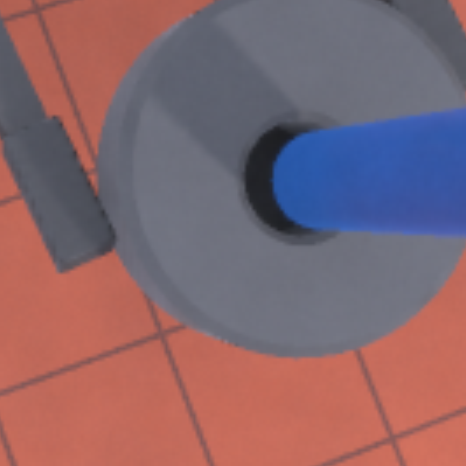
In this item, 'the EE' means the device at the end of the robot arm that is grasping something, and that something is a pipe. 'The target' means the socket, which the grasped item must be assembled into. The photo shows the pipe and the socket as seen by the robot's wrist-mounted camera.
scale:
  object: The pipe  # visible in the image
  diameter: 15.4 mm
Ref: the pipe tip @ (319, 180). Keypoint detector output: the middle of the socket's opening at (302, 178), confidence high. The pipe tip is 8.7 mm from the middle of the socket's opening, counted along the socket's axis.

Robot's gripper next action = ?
It's lined up and straight, so push it straight in.
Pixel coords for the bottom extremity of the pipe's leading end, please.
(322, 228)
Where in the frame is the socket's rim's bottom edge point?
(306, 235)
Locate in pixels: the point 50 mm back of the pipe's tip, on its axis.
(428, 174)
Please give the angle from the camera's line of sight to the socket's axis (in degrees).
16°
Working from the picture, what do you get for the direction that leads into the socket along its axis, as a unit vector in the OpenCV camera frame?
[-0.25, -0.03, 0.97]
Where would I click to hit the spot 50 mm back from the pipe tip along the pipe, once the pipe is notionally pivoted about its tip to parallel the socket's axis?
(428, 174)
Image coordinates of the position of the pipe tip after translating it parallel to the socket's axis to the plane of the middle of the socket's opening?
(304, 181)
